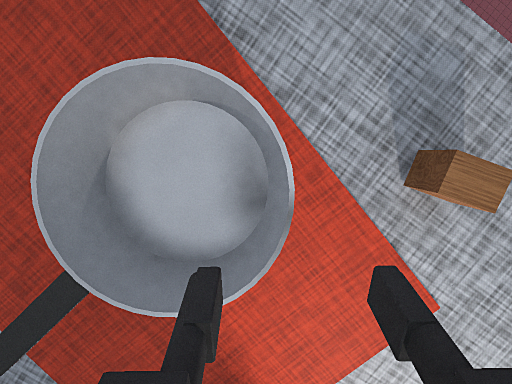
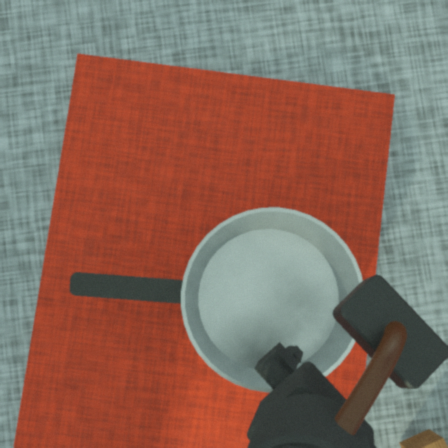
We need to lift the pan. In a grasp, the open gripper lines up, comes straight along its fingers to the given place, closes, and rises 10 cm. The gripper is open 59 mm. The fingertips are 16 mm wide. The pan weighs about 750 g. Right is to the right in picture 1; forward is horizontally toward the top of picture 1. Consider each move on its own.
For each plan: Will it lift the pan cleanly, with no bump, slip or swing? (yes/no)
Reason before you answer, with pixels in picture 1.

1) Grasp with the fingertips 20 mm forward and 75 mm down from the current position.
Open fingertips: [234, 201] and [323, 200]
Their height above the table: 61 mm
Way in: clear.
The fingers overlap it by 7 mm from their tips.
Width at the pads: 5 mm
Once gripped, the pads press on it about 10° from head-on.
Weight: about 750 g
Center of mass: [176, 192]
That's more twist than the pads can resist.
Answer: no

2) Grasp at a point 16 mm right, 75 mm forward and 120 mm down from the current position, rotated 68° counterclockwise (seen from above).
Open fingertips: [281, 157] and [309, 86]
Their height above the table: 16 mm
Way in: a finger hits the pan at [291, 176].
Answer: no
